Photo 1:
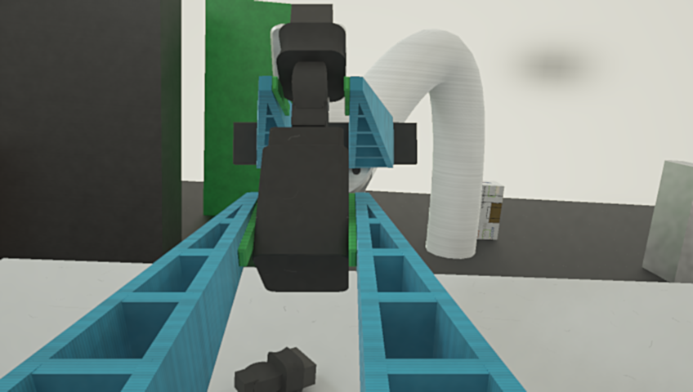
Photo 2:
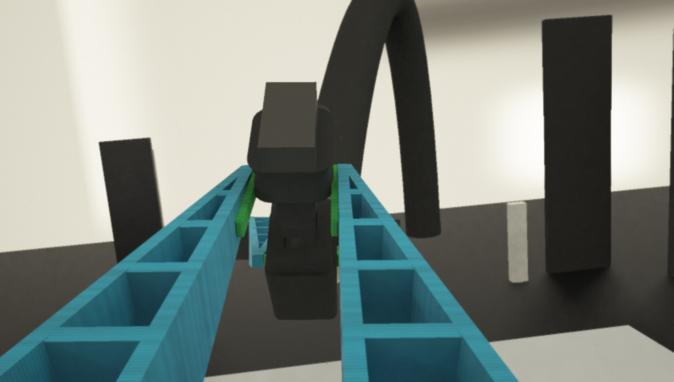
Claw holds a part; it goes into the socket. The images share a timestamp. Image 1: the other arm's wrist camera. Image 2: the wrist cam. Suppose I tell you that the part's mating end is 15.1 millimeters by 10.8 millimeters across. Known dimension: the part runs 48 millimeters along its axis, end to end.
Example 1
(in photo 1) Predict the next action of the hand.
It's lined up and straight, so push it straight in.
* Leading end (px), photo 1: (309, 138)
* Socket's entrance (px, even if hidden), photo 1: (309, 152)
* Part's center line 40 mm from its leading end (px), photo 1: (313, 47)
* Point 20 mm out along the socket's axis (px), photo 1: (311, 102)
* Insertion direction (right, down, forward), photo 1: [0.00, 0.88, -0.48]
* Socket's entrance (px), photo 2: (300, 228)
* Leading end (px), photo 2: (299, 219)
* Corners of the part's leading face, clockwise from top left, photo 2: (285, 203), (315, 202), (314, 237), (283, 237)
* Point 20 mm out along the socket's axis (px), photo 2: (296, 191)
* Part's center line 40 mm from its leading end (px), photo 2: (290, 133)
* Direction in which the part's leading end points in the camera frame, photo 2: [0.00, 0.63, 0.77]
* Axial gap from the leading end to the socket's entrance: 5.2 mm
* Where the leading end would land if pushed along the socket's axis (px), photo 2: (300, 228)
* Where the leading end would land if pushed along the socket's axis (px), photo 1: (309, 152)
